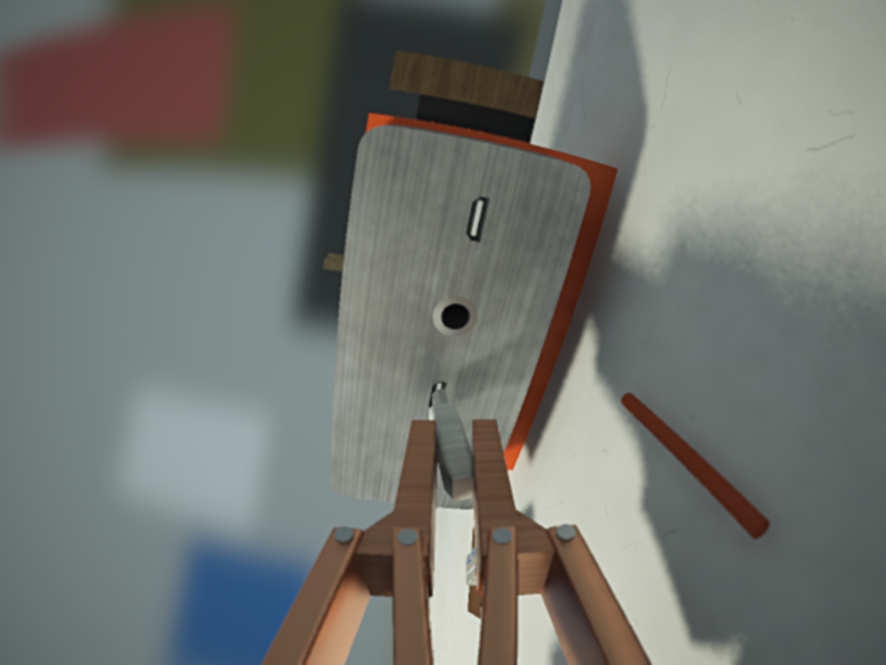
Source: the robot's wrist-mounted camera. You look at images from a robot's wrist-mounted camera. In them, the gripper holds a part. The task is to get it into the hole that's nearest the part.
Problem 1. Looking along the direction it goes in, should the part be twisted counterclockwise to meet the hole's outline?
No.
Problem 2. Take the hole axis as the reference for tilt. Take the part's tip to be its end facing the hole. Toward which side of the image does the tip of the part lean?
Left
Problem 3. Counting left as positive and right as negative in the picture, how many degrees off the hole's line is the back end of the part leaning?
-8.9°
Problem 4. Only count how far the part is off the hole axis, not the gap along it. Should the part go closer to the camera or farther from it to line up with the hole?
Farther
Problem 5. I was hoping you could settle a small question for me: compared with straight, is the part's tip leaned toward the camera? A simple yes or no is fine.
Yes
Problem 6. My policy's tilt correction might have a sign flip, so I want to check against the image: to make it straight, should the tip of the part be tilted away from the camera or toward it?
The tip should be tilted away from the camera.
